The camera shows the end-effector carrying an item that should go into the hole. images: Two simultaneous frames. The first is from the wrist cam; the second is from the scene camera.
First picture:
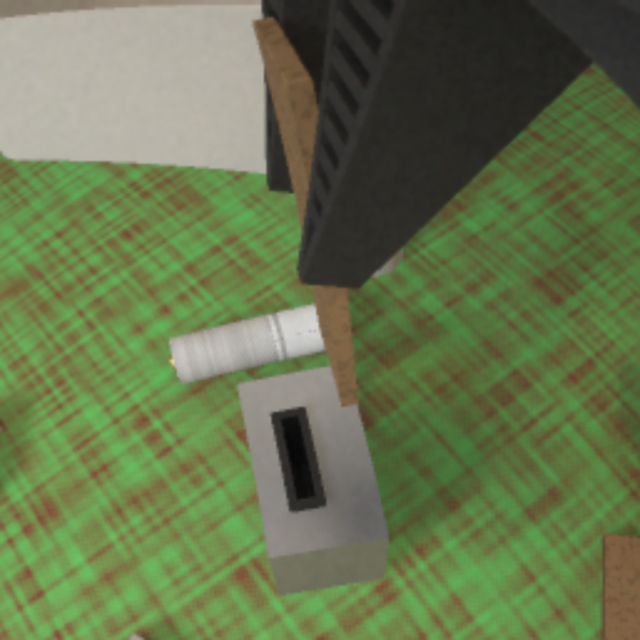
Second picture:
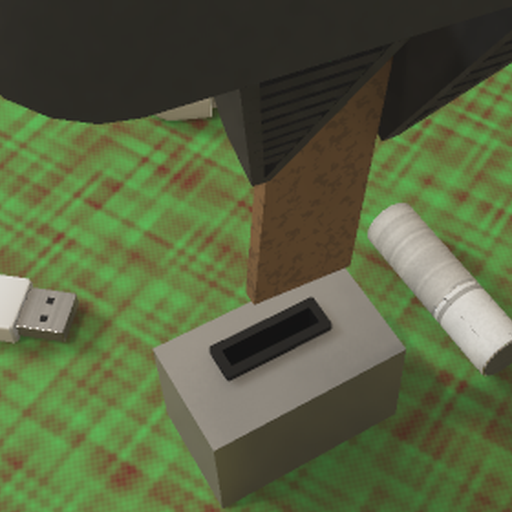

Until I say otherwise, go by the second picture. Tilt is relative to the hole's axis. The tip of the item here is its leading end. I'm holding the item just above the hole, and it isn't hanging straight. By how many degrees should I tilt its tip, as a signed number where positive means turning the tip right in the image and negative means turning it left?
5°
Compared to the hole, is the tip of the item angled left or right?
Left.
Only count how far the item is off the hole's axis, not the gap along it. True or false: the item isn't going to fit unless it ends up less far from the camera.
False
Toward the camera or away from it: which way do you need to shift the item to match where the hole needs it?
Away
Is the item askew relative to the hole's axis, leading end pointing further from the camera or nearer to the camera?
nearer
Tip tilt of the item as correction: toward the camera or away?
As correction, the tip should be tilted 4° away from the camera.
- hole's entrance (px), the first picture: x=297, y=456
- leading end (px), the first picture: x=338, y=365
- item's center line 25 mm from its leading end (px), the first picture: x=325, y=273
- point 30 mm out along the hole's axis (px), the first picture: x=286, y=390
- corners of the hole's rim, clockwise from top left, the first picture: x=280, y=418, x=298, y=415, x=315, y=496, x=296, y=500
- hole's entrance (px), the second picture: x=271, y=335
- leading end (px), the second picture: x=298, y=279
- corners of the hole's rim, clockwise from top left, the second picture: x=221, y=350, x=309, y=307, x=319, y=321, x=231, y=365
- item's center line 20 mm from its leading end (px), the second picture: x=309, y=206
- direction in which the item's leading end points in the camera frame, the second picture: [-0.13, 0.62, 0.77]
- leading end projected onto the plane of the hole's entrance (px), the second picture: x=298, y=373
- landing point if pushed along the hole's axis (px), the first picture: x=343, y=446
